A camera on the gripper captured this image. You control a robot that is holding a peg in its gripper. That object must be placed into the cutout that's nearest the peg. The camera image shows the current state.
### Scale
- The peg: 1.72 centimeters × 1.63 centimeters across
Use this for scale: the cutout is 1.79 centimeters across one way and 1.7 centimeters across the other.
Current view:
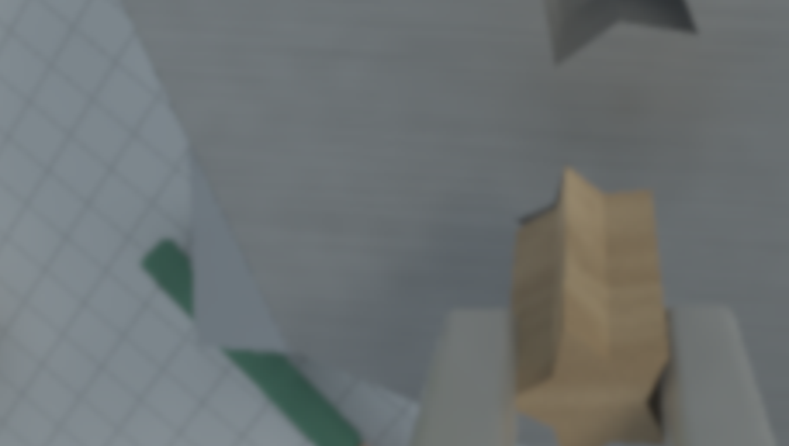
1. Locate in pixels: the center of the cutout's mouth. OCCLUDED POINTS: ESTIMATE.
(584, 225)
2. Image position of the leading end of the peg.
(590, 229)
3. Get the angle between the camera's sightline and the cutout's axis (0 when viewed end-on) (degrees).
32°
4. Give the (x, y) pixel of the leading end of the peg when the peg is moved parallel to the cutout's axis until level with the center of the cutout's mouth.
(594, 170)
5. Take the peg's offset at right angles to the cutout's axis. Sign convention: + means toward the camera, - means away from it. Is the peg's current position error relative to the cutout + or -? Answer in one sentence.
The error is +.
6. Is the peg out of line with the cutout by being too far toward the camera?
Yes
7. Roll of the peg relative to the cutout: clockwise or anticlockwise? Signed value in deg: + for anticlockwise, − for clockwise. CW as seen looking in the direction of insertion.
4
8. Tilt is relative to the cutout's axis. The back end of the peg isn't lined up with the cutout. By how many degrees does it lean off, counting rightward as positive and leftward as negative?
+3°
